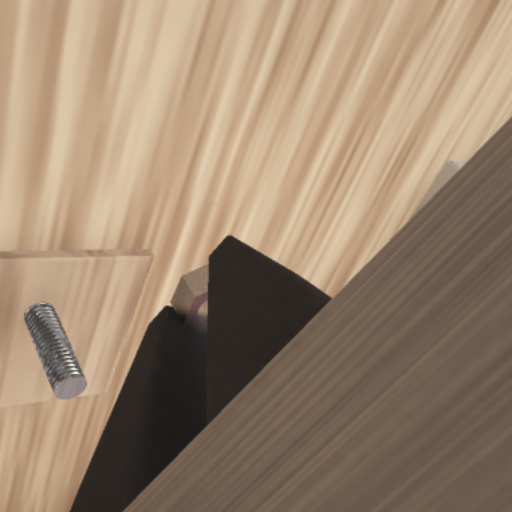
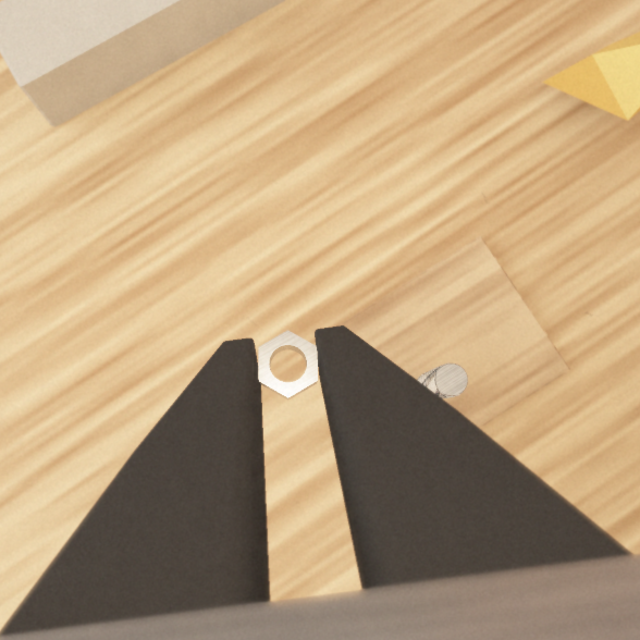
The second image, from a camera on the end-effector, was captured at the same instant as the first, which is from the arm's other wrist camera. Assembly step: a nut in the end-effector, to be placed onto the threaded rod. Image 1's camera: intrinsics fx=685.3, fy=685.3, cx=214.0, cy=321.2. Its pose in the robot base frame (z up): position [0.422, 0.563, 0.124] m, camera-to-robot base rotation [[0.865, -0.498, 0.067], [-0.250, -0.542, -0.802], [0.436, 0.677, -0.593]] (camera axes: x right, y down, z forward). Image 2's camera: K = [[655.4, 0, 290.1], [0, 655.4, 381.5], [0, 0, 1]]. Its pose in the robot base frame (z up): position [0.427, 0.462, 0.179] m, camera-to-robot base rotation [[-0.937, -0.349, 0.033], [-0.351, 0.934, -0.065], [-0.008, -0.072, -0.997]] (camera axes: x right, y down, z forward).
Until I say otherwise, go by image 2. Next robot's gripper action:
Swing the nut's back end 2° toward the bottom of the picture, pivoting on its leading end. Move the nut 3.74 cm to the right and 0.26 cm toward the bottom of the picture. Then slide it straight on.
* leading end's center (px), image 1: [200, 287]
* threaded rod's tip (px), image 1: [71, 388]
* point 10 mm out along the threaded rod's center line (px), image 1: [85, 422]
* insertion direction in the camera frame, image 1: [-0.44, -0.68, 0.59]
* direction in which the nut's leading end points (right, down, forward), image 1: [-0.45, -0.69, 0.56]
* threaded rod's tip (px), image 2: [451, 379]
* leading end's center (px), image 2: [288, 367]
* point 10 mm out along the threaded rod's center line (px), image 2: [462, 376]
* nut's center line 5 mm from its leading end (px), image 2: [288, 364]
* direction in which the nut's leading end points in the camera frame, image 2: [0.00, 0.11, 0.99]
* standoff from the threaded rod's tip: 0.19 cm
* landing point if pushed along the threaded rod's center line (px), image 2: [288, 368]
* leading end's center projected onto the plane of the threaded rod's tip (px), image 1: [196, 281]
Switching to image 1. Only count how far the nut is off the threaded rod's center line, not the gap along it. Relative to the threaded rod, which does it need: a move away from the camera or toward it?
away
